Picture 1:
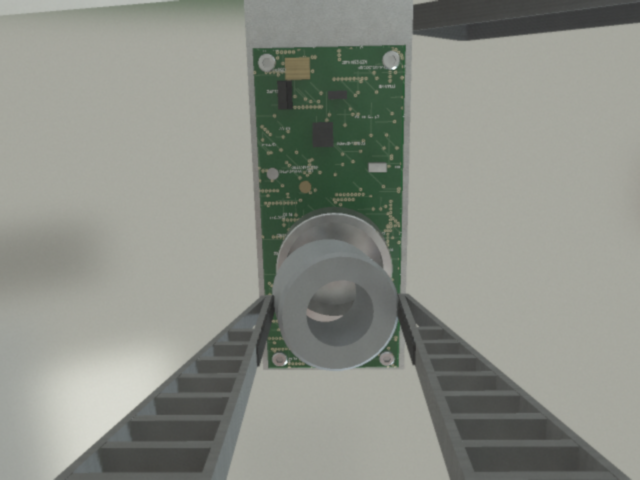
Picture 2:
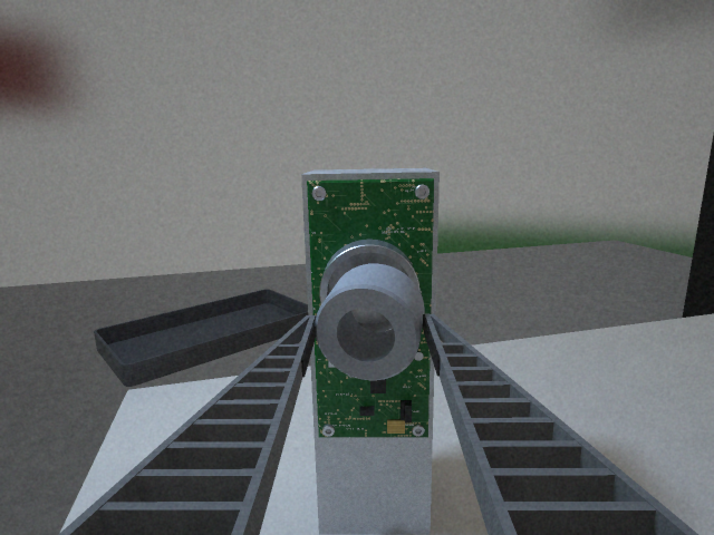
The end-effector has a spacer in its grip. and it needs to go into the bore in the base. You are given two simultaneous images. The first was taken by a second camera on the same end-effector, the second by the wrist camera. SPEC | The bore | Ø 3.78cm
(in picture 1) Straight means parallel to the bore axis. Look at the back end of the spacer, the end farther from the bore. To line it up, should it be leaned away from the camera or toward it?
Away

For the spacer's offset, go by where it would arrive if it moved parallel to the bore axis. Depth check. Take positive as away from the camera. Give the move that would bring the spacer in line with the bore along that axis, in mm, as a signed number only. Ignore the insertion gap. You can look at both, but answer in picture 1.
-1

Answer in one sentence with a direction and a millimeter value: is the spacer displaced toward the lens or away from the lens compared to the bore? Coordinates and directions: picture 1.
It is displaced 1 mm away from the lens.

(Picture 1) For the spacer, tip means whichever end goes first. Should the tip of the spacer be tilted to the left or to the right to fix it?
The tip should be tilted to the right.
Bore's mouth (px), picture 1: (334, 270)
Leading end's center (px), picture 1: (326, 292)
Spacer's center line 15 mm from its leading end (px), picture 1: (335, 305)
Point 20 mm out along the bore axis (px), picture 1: (334, 288)
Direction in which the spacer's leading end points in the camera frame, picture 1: [-0.17, -0.17, 0.97]
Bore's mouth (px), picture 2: (369, 294)
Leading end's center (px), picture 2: (376, 308)
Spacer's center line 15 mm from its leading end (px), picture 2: (369, 325)
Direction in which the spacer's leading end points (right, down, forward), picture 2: [0.21, -0.32, 0.92]
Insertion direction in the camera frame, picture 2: [0.02, -0.25, 0.97]
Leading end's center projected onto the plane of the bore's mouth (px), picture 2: (375, 291)
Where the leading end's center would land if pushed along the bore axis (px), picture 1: (327, 272)
